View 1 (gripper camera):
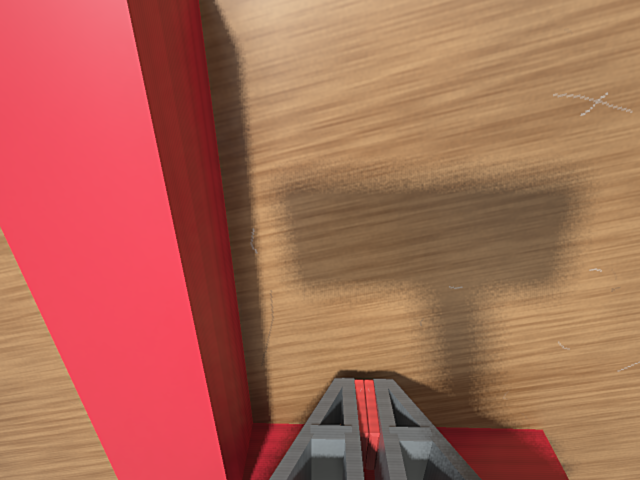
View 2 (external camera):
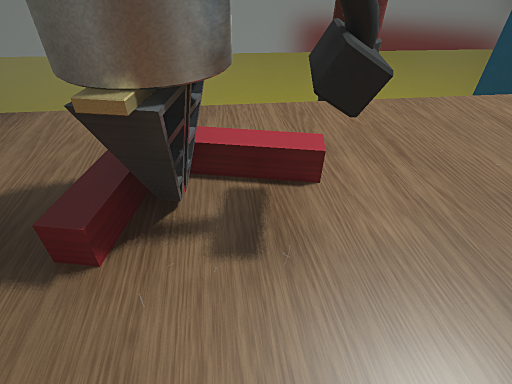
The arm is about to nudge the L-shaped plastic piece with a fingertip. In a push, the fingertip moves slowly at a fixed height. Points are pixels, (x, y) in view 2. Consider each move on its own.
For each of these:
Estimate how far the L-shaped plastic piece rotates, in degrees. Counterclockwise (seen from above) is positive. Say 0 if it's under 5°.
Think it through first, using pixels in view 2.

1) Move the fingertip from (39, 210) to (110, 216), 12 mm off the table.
Center of mass: (186, 165)
Looking along the push, its line passes 52 mm right of the center of mass.
Pushing on the right turns it counterclockwise.
Answer: 14

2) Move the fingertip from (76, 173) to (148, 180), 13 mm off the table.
Center of mass: (186, 165)
Looking along the push, its line passes 20 mm right of the center of mass.
Pushing on the right turns it counterclockwise.
Answer: 6

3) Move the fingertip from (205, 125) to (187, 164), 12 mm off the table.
Center of mass: (186, 165)
Looking along the push, its line passes 1 mm left of the center of mass.
That leaves almost no lever to turn it.
Answer: 0

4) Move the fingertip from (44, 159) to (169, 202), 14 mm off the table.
Center of mass: (186, 165)
Looking along the push, its line passes 36 mm right of the center of mass.
Pushing on the right turns it counterclockwise.
Answer: 25

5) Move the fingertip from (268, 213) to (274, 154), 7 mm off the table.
Center of mass: (186, 165)
Looking along the push, its line passes 56 mm right of the center of mass.
Pushing on the right turns it counterclockwise.
Answer: 23
